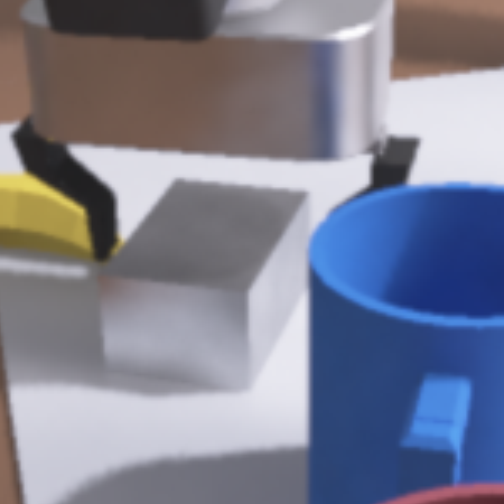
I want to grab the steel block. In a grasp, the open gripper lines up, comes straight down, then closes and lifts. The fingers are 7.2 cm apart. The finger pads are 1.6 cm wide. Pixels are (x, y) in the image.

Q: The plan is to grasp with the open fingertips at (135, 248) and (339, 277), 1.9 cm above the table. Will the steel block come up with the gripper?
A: Yes.
